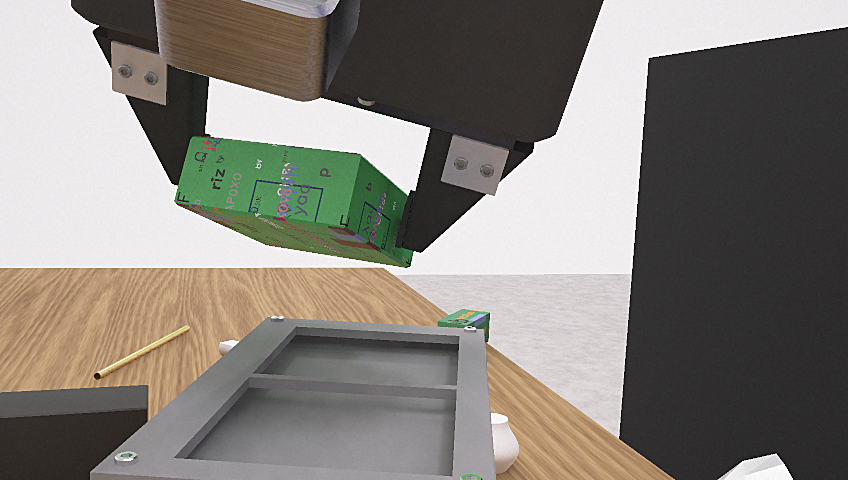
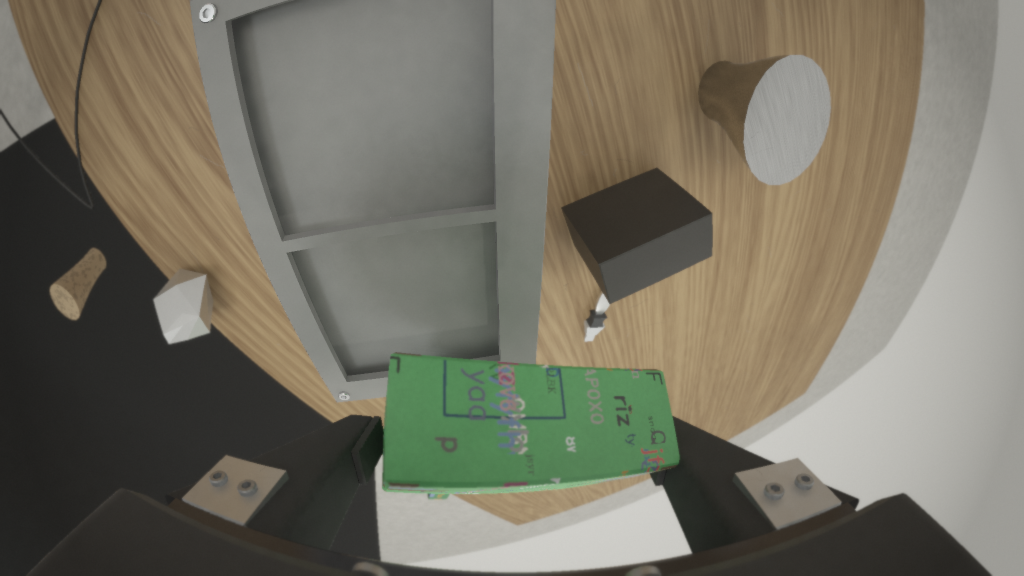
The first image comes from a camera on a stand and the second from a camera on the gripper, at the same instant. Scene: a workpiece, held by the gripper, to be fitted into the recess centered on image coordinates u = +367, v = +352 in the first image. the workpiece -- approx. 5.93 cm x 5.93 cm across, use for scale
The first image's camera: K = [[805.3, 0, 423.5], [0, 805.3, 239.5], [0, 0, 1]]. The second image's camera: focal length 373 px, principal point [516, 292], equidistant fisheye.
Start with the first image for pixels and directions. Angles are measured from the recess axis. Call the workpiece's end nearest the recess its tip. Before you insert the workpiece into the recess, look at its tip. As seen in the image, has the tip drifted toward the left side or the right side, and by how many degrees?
The left side, 11 degrees
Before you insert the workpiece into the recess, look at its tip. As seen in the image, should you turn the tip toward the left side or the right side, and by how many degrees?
The right side, 11 degrees
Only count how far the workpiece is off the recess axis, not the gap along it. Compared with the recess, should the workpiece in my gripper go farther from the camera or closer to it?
It should go closer to the camera.
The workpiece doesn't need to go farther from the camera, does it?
No, it doesn't.
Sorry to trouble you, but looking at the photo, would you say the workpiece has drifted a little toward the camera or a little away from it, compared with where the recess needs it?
away
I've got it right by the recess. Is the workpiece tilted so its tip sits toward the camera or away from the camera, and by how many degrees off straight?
Tip toward the camera, 16°
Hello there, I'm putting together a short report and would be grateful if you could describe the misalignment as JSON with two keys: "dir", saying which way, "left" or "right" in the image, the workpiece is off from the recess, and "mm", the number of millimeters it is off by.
{"dir": "left", "mm": 24}
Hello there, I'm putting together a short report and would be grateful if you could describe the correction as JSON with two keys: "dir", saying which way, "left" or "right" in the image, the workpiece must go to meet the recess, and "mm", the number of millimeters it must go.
{"dir": "right", "mm": 24}
